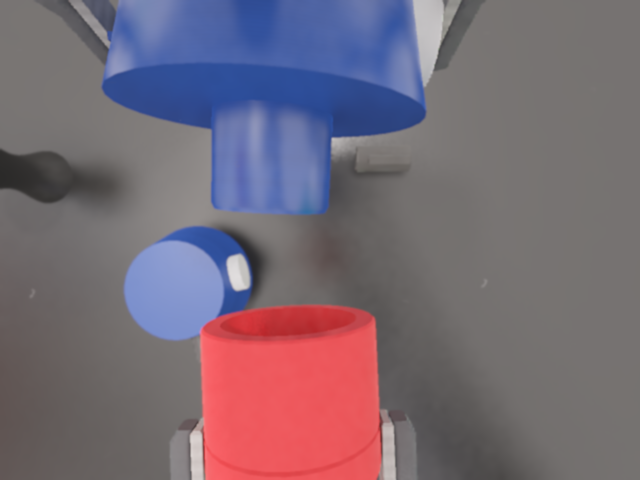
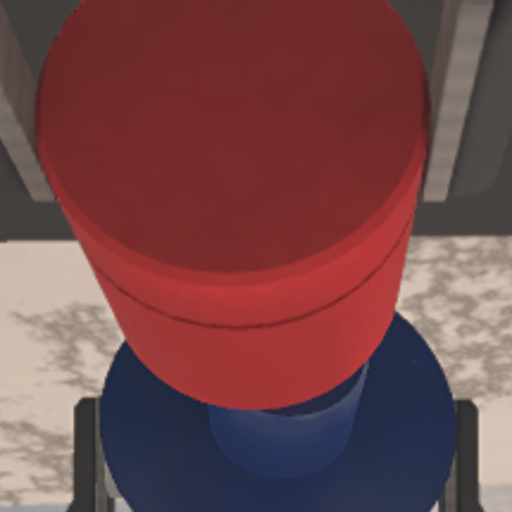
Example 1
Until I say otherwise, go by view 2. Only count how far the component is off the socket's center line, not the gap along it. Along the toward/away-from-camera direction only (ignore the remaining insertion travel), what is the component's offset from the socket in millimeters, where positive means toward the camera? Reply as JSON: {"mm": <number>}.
{"mm": -1.1}

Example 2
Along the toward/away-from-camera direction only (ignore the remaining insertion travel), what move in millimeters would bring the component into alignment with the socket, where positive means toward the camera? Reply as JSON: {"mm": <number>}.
{"mm": 1.1}

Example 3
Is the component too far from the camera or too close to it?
Too far from the camera, by 1.1 mm.

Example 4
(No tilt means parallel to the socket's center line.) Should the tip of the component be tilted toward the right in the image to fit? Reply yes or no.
no

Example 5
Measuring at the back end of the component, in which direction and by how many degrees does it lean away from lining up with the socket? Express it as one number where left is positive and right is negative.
+6°

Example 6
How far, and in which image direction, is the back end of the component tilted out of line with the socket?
6° to the left

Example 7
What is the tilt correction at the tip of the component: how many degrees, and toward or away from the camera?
8° toward the camera

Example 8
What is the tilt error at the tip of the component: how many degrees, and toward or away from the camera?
8° away from the camera

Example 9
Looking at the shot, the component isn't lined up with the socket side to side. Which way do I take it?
Left

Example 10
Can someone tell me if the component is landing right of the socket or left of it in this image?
It's landing right of it.
